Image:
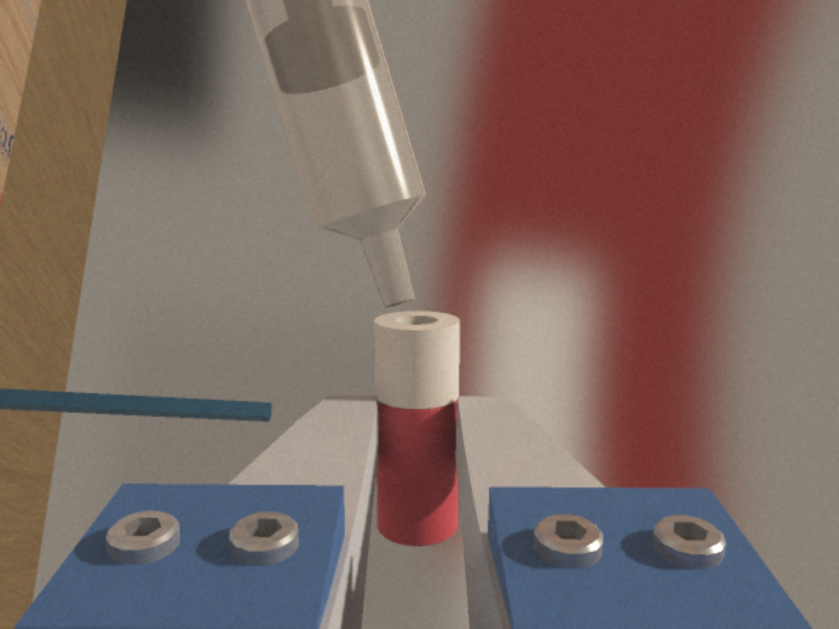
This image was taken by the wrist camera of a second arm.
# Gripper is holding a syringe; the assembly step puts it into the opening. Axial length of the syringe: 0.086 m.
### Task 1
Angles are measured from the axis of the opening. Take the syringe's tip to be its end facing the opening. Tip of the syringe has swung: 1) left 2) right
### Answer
2
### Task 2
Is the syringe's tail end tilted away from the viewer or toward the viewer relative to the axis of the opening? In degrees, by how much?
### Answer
7° away
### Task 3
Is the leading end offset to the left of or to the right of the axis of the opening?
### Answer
left
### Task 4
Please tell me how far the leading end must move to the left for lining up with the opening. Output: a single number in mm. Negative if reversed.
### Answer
-2.2
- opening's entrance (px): [417, 320]
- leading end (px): [399, 303]
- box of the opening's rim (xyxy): [396, 315, 437, 324]
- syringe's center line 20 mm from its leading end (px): [353, 150]
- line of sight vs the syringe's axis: 86°
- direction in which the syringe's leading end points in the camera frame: [0.29, 0.95, 0.10]
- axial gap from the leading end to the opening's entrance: 2.2 mm
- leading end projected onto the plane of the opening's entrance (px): [399, 320]
